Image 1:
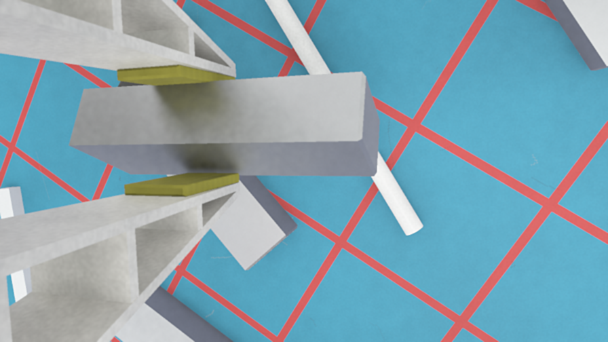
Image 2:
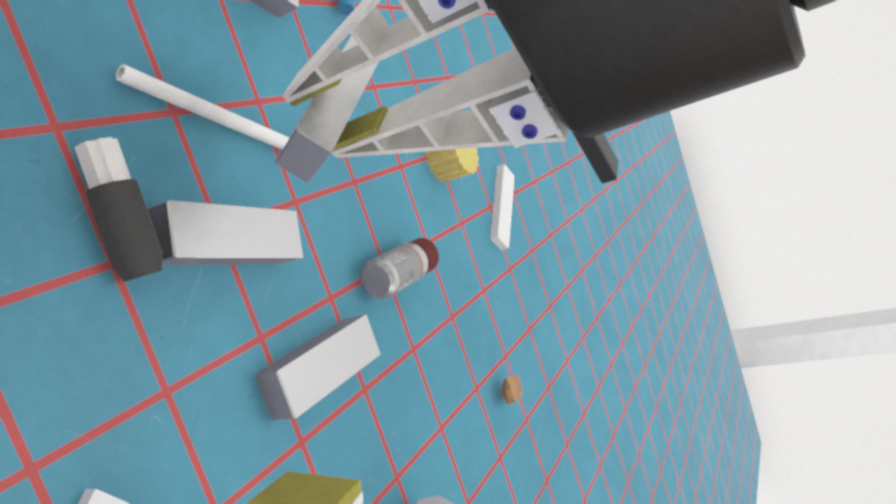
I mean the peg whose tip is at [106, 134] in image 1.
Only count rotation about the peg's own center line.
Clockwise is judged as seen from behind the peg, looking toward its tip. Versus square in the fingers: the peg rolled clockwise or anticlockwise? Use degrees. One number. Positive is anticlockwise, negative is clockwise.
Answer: -23.4
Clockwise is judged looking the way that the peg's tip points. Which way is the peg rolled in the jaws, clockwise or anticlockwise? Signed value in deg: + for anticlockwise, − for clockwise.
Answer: -23.4
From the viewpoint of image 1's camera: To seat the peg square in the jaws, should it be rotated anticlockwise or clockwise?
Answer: Anticlockwise
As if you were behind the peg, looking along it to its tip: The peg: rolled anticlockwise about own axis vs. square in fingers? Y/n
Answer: No
